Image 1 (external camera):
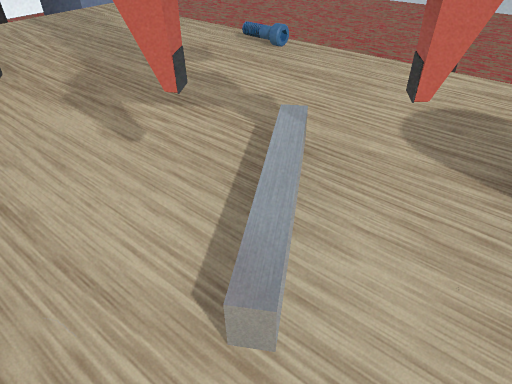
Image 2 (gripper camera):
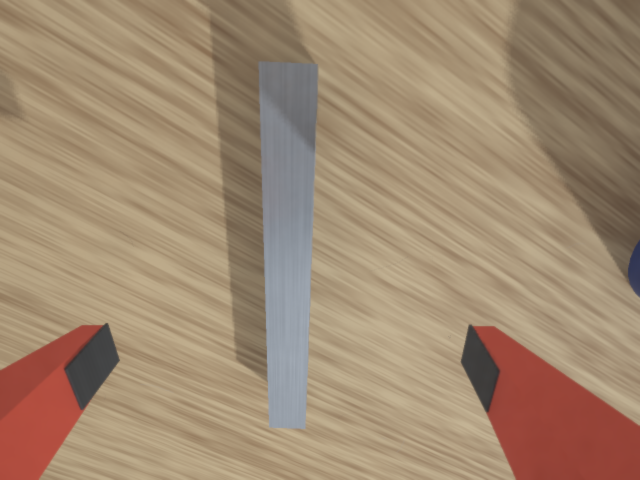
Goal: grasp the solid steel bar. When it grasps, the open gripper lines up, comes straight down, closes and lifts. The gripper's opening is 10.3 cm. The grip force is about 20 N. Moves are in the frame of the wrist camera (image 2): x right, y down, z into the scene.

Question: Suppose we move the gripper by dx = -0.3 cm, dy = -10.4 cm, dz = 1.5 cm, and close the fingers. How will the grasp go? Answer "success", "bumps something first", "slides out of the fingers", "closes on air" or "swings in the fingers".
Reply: closes on air

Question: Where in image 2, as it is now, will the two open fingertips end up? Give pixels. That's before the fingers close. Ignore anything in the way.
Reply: (132, 22) and (438, 21)

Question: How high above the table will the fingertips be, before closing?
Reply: 0.9 cm

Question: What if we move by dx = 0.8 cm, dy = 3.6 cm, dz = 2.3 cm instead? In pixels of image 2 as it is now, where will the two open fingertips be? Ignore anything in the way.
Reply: (174, 422) and (458, 424)

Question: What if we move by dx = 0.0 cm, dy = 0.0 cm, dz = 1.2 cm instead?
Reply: (136, 331) and (448, 332)

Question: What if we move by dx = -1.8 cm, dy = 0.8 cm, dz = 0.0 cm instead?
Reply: (53, 367) and (401, 369)
